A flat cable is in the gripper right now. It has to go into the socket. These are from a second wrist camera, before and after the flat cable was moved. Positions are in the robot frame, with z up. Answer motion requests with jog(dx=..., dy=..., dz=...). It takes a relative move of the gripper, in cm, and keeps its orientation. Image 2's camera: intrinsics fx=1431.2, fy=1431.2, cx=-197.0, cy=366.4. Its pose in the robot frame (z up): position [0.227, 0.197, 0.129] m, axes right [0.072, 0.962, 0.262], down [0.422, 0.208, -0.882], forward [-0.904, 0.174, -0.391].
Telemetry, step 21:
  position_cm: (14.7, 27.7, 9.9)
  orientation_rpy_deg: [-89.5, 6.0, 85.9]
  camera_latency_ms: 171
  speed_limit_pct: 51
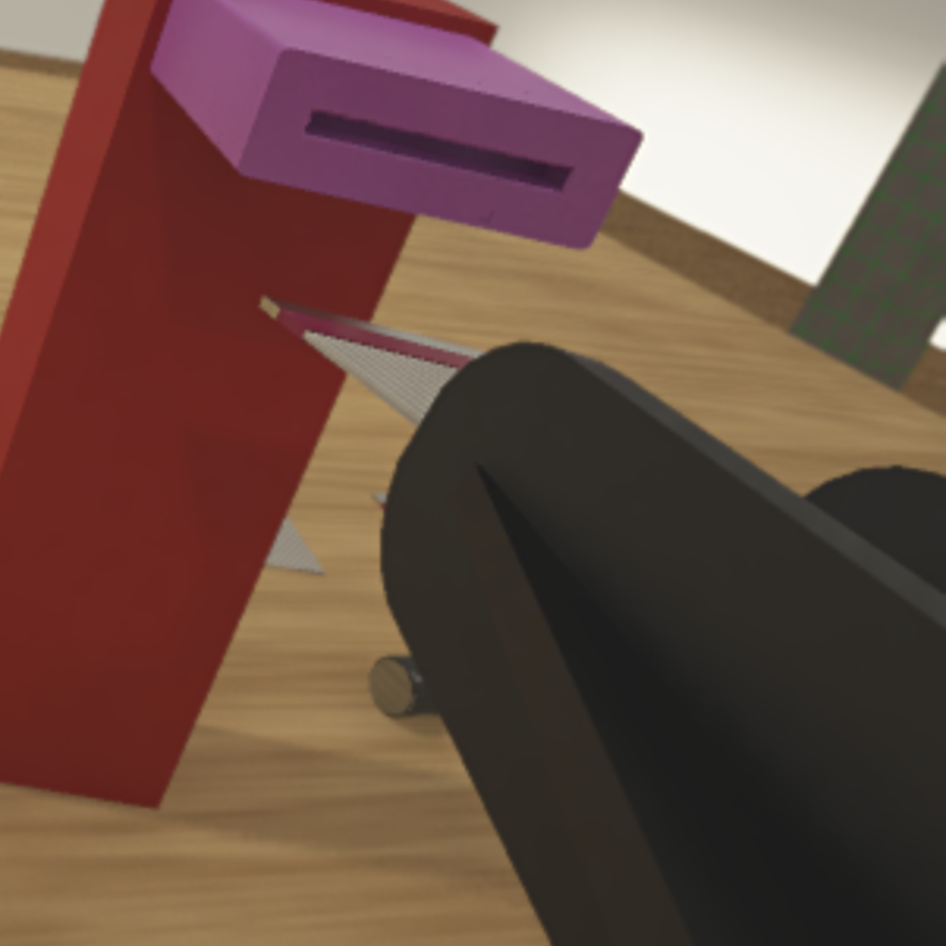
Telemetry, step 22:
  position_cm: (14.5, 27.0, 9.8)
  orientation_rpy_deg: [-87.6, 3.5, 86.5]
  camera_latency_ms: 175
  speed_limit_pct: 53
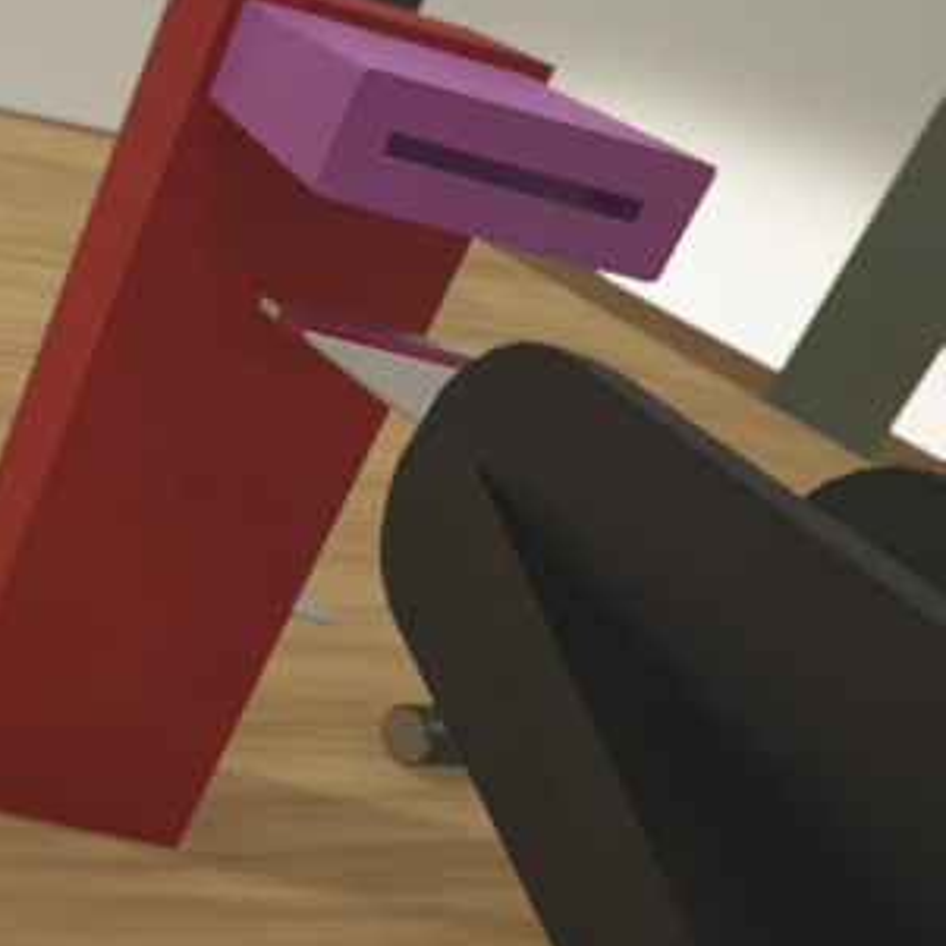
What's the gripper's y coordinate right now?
27.0
